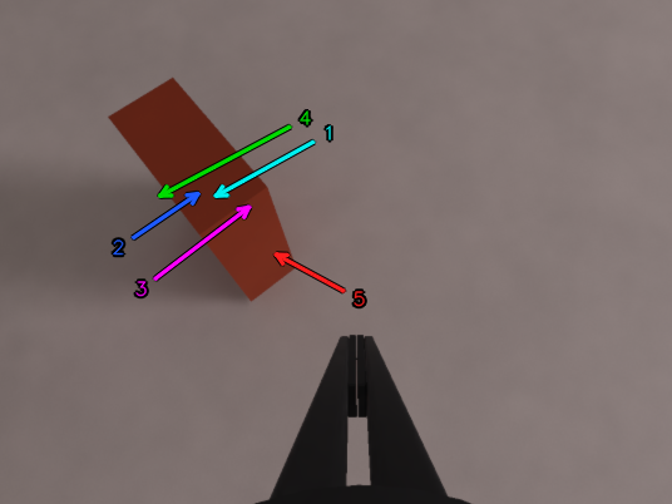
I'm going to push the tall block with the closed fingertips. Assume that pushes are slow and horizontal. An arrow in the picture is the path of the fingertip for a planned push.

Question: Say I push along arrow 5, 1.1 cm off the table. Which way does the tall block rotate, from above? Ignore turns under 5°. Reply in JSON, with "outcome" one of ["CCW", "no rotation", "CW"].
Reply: {"outcome": "no rotation"}
